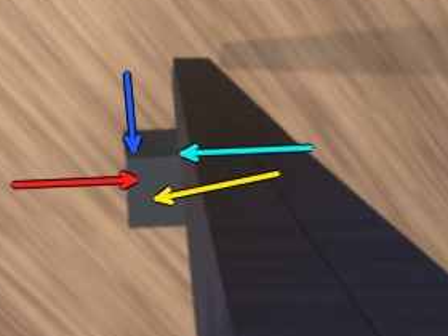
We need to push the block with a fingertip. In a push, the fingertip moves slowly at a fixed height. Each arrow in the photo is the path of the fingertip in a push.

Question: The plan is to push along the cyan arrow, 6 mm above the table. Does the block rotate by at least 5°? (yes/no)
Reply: yes
